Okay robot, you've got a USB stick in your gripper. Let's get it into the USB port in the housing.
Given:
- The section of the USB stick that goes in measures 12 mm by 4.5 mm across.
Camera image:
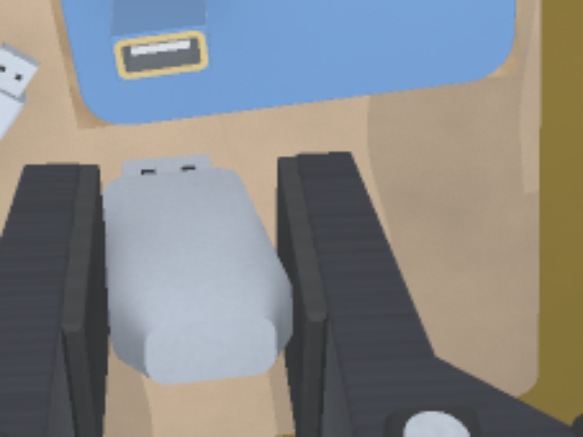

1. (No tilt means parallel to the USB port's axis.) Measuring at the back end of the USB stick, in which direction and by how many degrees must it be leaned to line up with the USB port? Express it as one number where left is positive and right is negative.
+4°

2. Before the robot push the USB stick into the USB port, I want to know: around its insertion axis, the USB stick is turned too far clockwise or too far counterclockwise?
Too far clockwise

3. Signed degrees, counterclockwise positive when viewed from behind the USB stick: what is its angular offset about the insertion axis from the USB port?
-5

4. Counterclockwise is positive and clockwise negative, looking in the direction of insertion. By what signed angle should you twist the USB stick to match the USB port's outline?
+5°

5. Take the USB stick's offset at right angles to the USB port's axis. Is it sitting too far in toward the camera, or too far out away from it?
Too far out away from it

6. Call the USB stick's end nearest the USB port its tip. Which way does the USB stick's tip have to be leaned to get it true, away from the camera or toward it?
Toward
